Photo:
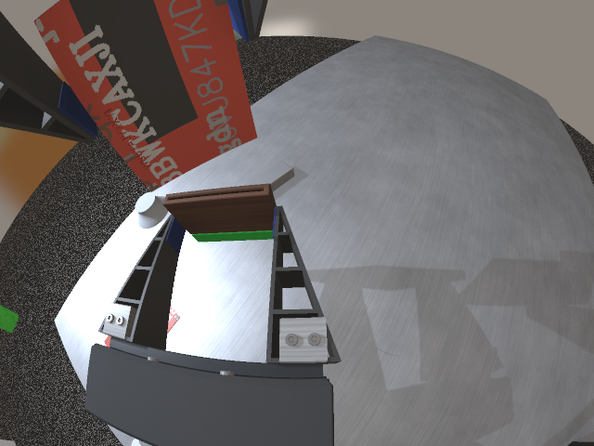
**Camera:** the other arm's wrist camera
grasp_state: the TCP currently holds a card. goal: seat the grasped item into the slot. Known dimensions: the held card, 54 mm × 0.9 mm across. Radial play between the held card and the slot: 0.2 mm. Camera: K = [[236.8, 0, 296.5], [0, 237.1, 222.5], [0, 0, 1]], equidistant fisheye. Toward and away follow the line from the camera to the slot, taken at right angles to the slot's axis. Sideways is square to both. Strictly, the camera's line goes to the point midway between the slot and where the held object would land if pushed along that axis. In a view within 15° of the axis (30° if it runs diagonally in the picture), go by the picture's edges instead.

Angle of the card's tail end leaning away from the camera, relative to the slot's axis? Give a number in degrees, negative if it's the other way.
-3
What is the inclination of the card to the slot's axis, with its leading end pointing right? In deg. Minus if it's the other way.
0
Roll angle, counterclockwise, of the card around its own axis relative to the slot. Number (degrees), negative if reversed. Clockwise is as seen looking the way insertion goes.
29
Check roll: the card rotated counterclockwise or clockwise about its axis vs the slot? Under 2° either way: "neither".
Counterclockwise
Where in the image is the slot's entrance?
x=211, y=193
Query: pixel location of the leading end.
x=202, y=163
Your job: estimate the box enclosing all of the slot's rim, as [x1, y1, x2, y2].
[169, 188, 261, 199]
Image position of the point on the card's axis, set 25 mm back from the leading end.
x=180, y=120
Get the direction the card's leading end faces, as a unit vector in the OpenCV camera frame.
[0.05, 0.46, 0.89]
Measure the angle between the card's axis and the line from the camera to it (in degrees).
48°
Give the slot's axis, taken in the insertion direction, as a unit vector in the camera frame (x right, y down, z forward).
[0.09, 0.49, 0.87]
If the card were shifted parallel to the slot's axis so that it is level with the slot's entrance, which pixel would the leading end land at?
x=218, y=190
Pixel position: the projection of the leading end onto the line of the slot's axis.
x=195, y=166
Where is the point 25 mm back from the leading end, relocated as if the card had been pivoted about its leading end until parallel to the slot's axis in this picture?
x=179, y=119
